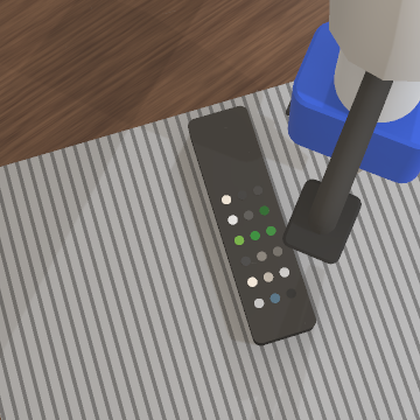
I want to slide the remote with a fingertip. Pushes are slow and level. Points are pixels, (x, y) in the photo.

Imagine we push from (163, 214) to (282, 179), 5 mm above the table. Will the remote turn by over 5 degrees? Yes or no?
Yes
